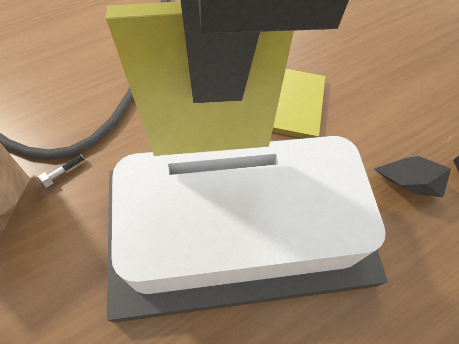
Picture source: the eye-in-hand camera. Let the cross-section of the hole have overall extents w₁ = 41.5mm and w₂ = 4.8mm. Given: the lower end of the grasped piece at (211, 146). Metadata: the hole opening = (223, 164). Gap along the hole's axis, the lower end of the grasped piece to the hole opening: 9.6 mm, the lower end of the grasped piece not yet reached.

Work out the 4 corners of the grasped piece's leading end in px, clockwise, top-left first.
(153, 146), (267, 137), (268, 146), (154, 156)

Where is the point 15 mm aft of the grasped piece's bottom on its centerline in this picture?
(210, 122)

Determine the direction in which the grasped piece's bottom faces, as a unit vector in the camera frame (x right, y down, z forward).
[-0.01, 0.45, 0.89]

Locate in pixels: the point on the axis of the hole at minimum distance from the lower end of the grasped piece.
(224, 151)

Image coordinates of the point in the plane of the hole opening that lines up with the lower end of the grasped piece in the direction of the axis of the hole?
(211, 159)

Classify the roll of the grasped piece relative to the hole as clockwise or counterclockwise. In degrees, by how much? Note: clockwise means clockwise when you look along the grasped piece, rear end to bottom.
2° clockwise

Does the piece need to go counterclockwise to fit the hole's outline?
Yes

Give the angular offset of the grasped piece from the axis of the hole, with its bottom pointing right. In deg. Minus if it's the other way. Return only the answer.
2

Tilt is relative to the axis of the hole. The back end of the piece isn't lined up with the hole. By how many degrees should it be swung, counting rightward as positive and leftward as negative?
+2°

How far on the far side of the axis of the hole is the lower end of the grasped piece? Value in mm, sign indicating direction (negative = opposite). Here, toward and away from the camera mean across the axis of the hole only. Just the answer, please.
1.6

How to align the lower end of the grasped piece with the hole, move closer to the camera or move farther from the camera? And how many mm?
1.6 mm closer

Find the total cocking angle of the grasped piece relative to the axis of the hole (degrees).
2
